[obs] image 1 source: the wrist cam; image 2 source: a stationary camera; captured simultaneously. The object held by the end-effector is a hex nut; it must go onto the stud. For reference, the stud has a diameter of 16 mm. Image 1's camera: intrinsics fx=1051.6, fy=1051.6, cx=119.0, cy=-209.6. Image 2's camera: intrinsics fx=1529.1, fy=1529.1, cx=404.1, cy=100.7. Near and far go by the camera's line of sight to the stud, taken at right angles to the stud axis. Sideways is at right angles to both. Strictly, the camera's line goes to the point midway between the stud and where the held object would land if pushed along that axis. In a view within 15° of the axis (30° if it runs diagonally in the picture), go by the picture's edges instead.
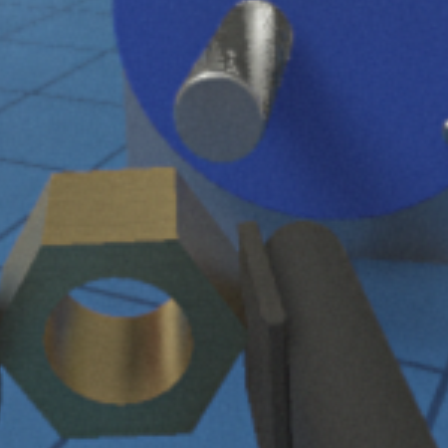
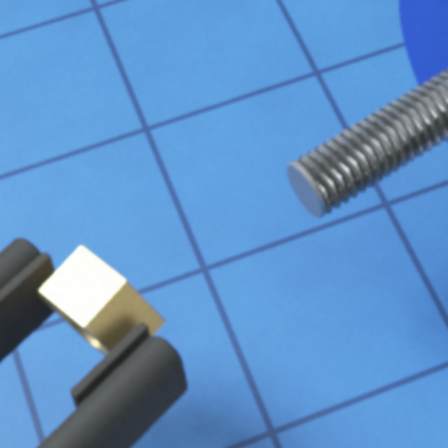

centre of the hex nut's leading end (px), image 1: [121, 260]
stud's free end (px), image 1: [218, 118]
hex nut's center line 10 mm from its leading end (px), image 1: [119, 318]
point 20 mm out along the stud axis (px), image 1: [196, 165]
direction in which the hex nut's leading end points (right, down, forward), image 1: [0.03, -0.24, 0.97]
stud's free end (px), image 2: [303, 191]
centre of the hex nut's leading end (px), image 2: [122, 286]
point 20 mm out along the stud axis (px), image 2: [234, 233]
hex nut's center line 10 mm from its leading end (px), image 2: [92, 319]
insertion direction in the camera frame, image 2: [0.79, -0.47, 0.38]
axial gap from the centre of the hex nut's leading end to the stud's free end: 48 mm
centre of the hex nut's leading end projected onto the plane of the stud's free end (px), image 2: [293, 182]
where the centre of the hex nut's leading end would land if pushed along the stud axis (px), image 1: [192, 124]
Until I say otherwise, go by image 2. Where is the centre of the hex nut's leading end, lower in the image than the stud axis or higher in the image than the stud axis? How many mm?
higher, 3 mm
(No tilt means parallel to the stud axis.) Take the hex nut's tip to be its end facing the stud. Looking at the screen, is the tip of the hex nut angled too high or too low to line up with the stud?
Too high
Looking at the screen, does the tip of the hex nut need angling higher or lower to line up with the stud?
Lower
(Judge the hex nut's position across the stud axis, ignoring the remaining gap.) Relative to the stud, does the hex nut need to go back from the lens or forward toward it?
Forward toward the lens, 3 mm.
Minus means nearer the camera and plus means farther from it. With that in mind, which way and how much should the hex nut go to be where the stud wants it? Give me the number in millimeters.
-3 mm
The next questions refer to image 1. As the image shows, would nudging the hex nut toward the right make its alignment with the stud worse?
No
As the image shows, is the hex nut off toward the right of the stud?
No
